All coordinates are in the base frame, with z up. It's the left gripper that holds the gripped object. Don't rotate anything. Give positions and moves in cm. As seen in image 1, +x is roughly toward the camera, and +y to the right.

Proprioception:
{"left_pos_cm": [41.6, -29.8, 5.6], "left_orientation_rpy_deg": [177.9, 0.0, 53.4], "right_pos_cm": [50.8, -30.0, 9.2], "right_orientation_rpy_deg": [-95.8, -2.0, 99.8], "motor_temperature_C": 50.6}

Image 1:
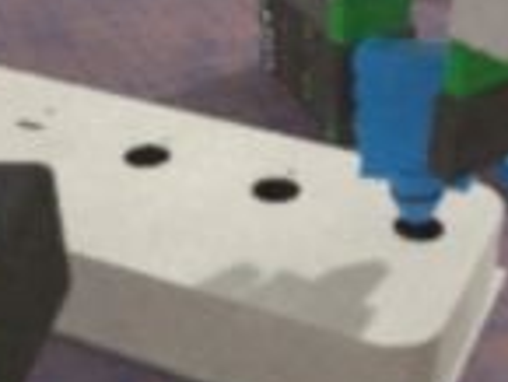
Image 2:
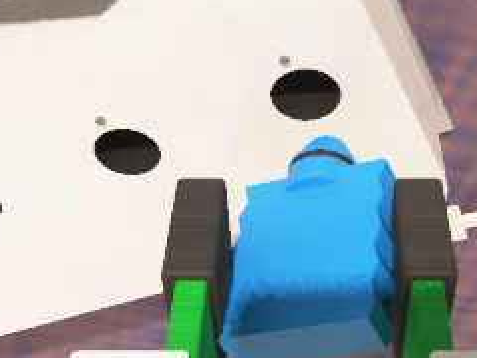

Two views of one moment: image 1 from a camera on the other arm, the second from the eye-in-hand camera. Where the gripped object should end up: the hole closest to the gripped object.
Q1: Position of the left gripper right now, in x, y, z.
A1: [41.6, -29.8, 5.6]
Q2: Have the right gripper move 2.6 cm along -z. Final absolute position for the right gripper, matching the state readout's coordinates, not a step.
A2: [50.8, -30.0, 6.6]
